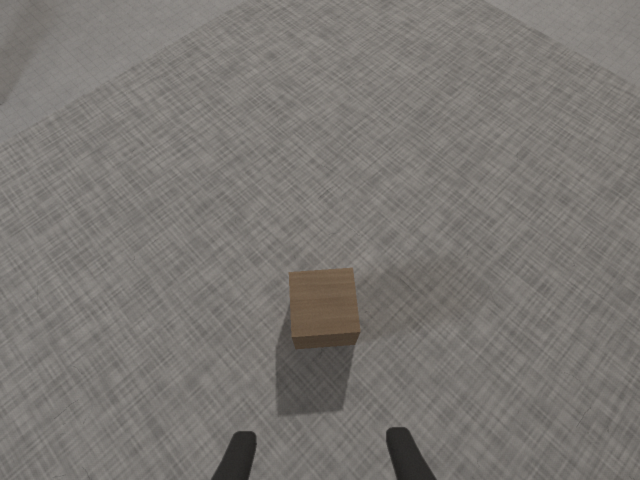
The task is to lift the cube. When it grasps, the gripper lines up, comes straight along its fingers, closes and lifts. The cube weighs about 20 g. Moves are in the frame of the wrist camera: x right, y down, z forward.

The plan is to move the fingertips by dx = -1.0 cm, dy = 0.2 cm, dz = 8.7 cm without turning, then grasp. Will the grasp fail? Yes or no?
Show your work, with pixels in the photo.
Open fingertips: [264, 356] and [336, 354]
Their height above the table: 1.4 cm
Way in: clear.
Between the pads: nothing. They close 0.3 cm to the side of it.
Answer: Yes

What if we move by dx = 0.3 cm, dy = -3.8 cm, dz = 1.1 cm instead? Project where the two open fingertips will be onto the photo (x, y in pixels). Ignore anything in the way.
[273, 299] and [391, 297]

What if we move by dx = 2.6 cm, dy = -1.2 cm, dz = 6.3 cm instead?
[339, 339] and [420, 337]

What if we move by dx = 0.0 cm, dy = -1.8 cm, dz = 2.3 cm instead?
[267, 353] and [374, 350]

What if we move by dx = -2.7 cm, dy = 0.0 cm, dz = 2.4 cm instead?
[187, 404] and [293, 401]

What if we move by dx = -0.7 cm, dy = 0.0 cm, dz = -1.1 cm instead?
[222, 462] and [366, 459]

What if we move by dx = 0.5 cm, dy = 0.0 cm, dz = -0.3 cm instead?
[273, 445] and [406, 442]
